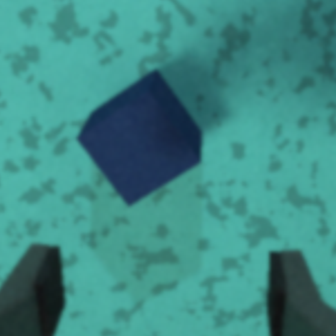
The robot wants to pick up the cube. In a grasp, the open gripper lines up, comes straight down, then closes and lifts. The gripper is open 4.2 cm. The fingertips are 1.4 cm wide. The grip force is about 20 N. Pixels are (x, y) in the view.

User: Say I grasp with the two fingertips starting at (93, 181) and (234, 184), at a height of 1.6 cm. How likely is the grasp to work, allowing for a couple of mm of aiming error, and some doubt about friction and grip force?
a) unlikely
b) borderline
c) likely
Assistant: a
